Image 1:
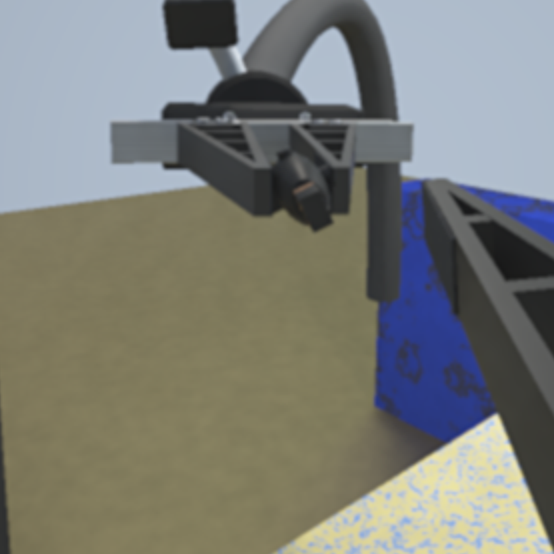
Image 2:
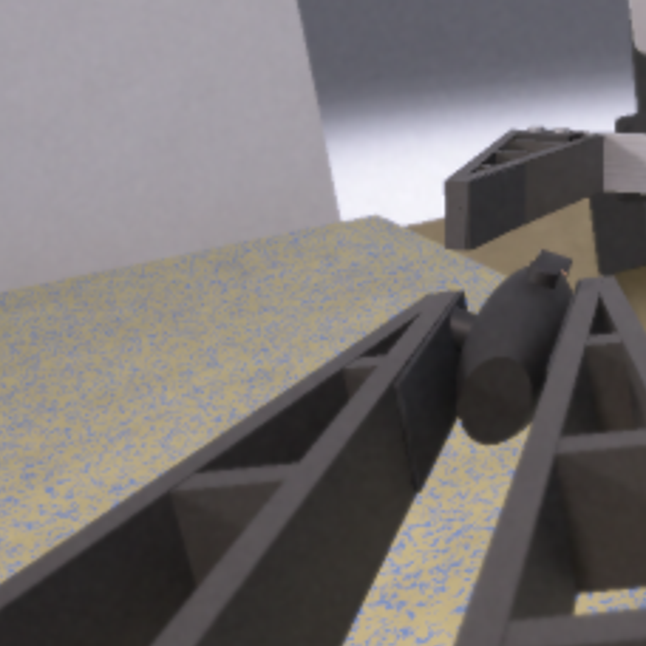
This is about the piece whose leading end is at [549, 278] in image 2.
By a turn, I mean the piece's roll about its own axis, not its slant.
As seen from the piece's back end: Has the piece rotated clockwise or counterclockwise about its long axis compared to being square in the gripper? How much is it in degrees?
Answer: 25 deg clockwise
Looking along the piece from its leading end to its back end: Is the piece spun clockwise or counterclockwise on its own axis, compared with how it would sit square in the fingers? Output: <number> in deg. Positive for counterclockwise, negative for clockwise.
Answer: 25
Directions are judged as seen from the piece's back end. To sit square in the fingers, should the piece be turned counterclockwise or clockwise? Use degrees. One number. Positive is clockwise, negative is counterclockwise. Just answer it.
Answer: -25
